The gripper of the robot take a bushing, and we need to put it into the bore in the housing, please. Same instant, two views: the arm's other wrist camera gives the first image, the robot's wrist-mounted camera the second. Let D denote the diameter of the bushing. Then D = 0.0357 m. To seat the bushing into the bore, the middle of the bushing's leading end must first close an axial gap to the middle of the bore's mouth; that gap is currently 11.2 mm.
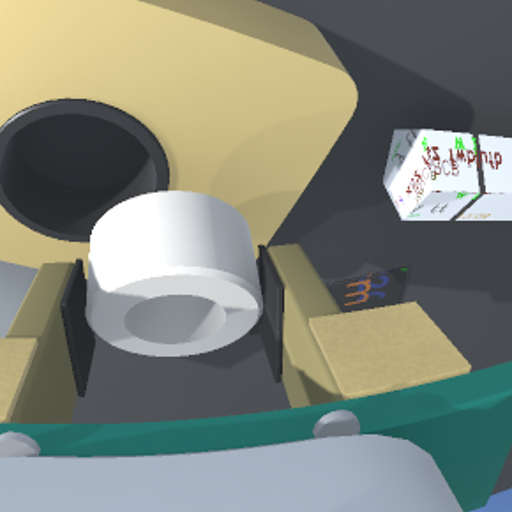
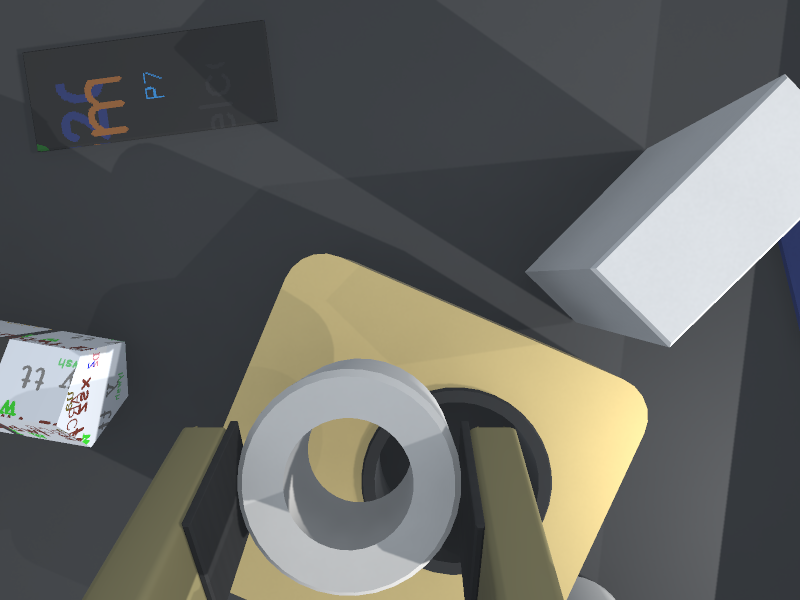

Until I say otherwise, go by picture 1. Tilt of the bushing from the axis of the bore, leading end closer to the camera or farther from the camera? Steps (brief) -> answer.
If it were straight, the bushing would be seen about 48° from end-on
It's seen about 53° from end-on
Its back end leans 53 - 48 = 5° farther from the camera, so its leading end points closer to the camera
Answer: Closer
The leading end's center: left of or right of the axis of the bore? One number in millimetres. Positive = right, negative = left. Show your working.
Leading end at (170, 246), bore at (76, 180)
Gap along the axis ≈ 11.2 mm
Pushed straight in, it lands at (168, 211)
Its miss has a component of 93.2 px right
Scale that way ≈ 4.32 px/mm
Offset = 93.2 / 4.32 = 21.6 mm
Answer: 21.6
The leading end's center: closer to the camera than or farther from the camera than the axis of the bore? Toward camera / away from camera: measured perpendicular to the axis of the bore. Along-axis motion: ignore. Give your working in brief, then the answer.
Picture 1: leading end at (170, 246), bore at (76, 180)
Picture 2: leading end at (359, 449), bore at (456, 483)
Let g be the gap along the axis, d the offset away from picture 1's camera, and s the offset to the right in picture 1
s ≈ 21.5 mm
In picture 1 it looks 11.5 mm out along the axis: 0.66 g + 0.74 d - 0.1 s = 11.5
In picture 2 it looks -9.8 mm out along the axis: 0.41 g - 0.85 d - 0.33 s = -9.8
Solving: g = 11.1 mm, d = 8.5 mm
Answer: Farther
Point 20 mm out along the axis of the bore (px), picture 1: (67, 246)
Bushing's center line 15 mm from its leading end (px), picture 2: (351, 474)
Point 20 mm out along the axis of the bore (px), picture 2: (467, 531)
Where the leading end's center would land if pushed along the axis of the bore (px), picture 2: (365, 431)
